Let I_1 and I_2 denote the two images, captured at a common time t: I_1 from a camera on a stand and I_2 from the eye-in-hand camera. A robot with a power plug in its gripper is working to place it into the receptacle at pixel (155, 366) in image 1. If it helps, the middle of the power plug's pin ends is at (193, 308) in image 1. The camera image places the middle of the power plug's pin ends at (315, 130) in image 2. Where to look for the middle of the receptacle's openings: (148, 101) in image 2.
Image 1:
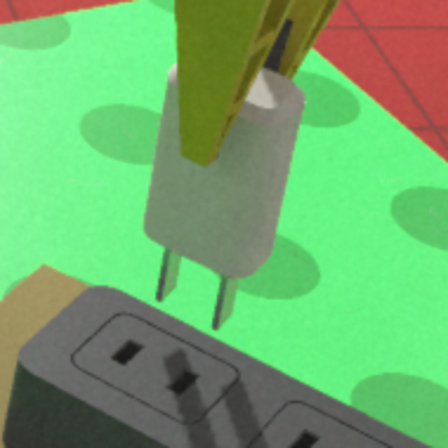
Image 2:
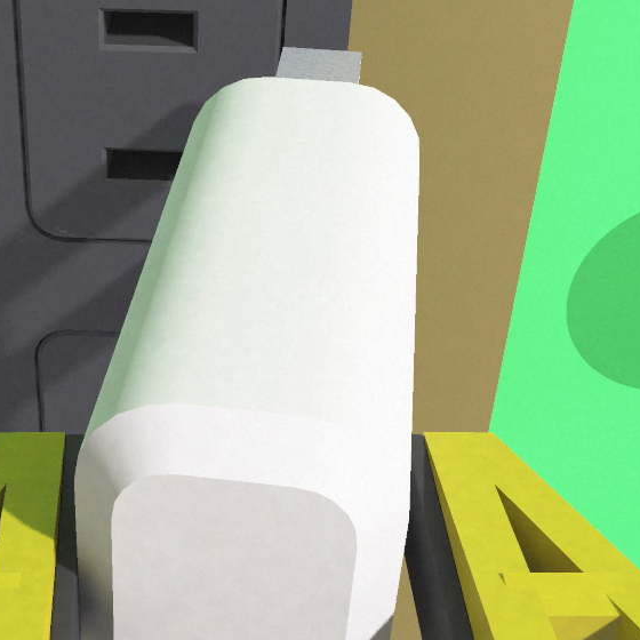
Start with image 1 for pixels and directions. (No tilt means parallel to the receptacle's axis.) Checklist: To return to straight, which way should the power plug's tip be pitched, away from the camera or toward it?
The tip should be pitched 5° toward the camera.
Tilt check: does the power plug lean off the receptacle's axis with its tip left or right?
Right
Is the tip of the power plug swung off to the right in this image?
Yes.
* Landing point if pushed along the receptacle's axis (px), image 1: (187, 331)
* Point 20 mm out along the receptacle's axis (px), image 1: (174, 287)
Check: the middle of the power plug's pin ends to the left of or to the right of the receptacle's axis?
Right
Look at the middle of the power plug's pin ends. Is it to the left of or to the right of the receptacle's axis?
Right
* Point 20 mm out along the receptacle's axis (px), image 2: (128, 210)
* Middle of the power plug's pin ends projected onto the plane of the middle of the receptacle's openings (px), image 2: (314, 100)
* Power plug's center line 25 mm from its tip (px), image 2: (289, 283)
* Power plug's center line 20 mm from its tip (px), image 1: (207, 234)
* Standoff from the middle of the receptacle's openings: 5.9 mm
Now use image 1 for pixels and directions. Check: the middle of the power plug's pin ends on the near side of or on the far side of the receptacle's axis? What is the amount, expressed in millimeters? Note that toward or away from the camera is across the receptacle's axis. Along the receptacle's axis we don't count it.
Far side, 13.8 mm
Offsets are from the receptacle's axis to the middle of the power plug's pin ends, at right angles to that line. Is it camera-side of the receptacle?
No.
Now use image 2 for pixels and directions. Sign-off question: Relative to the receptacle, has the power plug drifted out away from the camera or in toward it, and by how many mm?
In toward the camera, 0.9 mm
